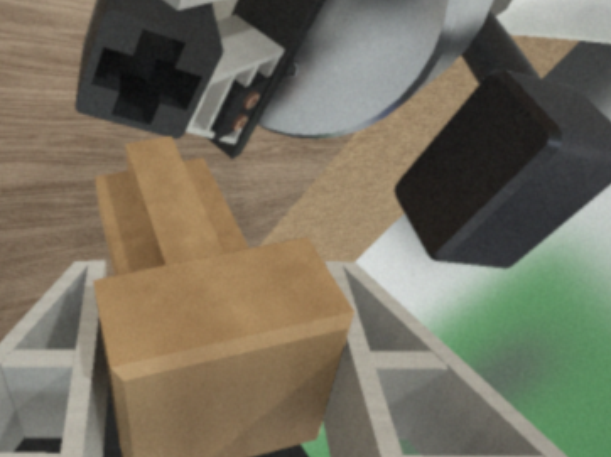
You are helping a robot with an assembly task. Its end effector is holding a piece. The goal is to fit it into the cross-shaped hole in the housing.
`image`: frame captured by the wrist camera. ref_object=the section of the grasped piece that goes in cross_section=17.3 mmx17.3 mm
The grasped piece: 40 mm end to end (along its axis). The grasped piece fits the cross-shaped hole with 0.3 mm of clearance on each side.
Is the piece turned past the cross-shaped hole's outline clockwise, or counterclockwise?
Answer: counterclockwise
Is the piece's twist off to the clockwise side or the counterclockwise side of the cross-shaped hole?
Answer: counterclockwise
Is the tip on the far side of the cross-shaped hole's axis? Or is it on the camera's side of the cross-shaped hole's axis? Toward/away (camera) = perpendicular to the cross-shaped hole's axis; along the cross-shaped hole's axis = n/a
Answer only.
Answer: far side
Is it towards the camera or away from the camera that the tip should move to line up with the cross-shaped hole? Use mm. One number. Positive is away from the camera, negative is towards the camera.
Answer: -7.9
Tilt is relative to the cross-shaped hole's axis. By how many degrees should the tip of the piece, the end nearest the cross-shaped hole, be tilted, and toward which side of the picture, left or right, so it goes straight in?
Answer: 11.5° to the right
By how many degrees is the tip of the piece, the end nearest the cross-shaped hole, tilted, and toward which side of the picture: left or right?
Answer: 11.5° to the left
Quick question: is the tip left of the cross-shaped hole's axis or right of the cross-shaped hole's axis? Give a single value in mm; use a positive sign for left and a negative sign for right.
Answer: 0.0
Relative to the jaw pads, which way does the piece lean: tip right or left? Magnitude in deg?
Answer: left, 14.2°
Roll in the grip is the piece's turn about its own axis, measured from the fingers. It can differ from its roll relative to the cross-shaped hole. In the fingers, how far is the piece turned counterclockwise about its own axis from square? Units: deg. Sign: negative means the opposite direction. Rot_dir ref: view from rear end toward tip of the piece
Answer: 1.5
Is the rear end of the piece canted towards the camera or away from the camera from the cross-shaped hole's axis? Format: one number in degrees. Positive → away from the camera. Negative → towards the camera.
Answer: -2.8
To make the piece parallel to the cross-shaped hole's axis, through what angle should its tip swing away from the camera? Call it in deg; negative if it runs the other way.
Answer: -2.8
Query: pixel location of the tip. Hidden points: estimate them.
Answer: x=150, y=184
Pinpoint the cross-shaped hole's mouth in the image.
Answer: x=146, y=80
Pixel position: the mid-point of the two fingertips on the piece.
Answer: x=211, y=300
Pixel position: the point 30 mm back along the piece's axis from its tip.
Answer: x=206, y=338
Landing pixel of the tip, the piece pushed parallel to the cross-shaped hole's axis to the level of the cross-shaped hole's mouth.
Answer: x=148, y=117
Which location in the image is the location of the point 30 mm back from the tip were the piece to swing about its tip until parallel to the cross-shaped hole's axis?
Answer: x=157, y=352
